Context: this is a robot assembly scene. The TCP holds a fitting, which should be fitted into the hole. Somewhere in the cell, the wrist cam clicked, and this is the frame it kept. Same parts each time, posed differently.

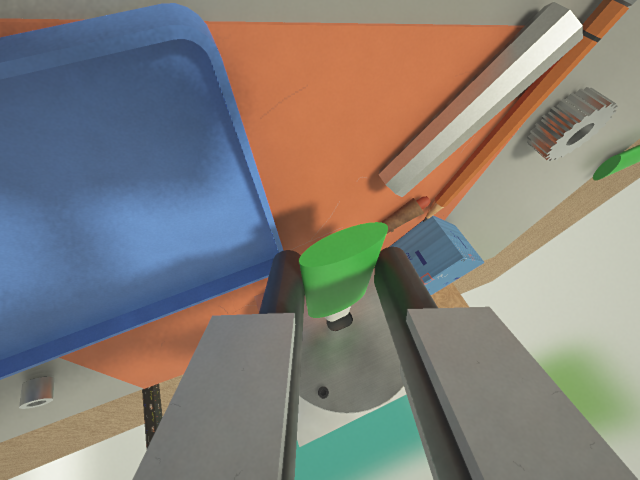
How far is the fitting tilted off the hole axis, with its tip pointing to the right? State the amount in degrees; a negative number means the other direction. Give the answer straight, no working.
0
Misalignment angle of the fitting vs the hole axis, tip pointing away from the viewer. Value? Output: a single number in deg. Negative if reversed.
0
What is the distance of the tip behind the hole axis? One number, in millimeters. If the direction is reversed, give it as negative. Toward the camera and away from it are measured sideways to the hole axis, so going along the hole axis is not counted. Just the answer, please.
0.9
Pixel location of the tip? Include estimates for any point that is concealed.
[336, 310]

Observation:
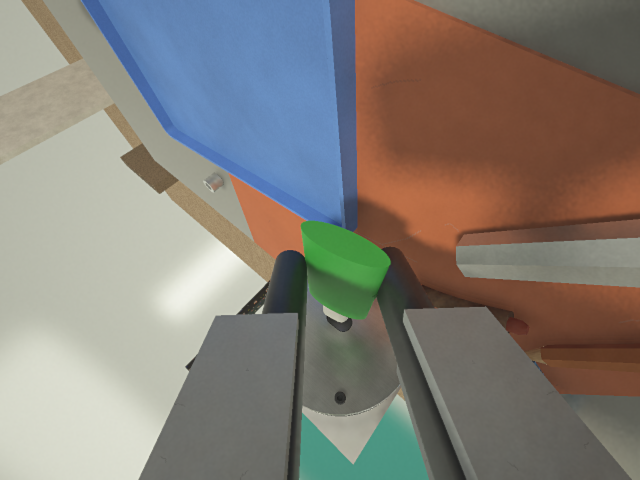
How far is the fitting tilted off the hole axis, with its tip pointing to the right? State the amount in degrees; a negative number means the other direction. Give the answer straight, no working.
-4
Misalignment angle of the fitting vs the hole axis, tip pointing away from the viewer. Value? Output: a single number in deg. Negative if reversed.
3
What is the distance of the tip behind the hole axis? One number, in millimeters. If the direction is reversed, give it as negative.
1.1
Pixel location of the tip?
[336, 311]

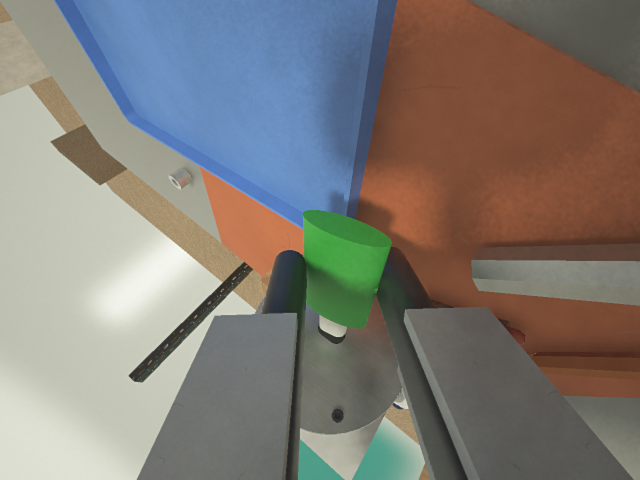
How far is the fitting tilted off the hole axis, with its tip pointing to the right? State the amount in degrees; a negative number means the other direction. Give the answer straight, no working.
3
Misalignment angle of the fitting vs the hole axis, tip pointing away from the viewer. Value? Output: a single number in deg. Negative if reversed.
-8
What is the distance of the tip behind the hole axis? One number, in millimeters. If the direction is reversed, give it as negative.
0.1
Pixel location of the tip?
[332, 326]

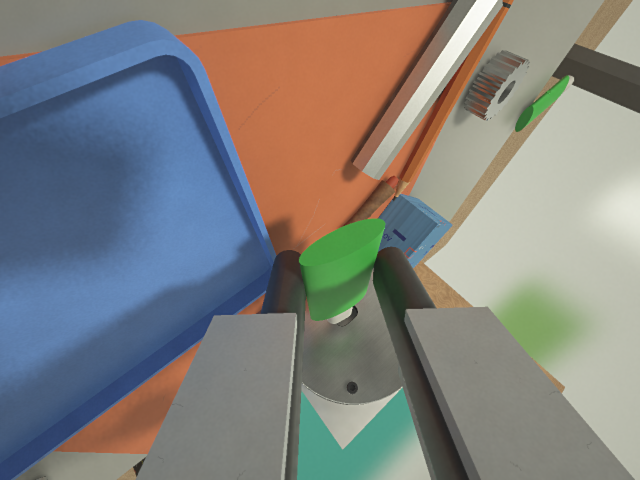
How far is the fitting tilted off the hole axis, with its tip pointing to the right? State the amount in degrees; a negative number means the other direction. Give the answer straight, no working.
1
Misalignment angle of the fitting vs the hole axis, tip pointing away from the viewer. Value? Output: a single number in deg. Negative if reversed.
-1
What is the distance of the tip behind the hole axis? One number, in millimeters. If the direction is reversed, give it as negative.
-4.4
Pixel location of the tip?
[338, 312]
